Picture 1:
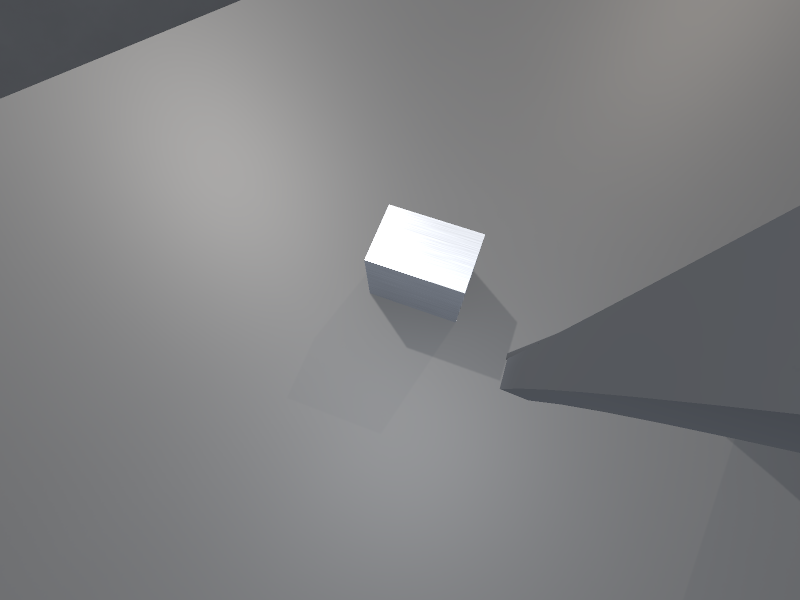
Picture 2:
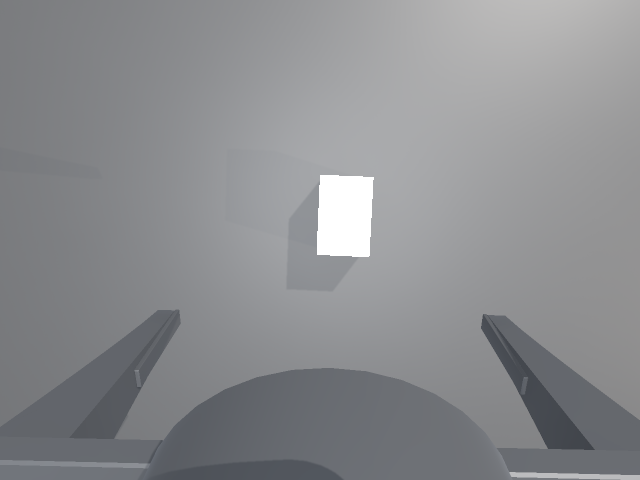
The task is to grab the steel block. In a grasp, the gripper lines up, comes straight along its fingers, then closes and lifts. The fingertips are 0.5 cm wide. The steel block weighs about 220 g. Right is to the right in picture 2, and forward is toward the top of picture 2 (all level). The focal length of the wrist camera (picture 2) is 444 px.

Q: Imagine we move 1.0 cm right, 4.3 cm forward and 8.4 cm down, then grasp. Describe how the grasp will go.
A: It's held firmly, and lifts cleanly.
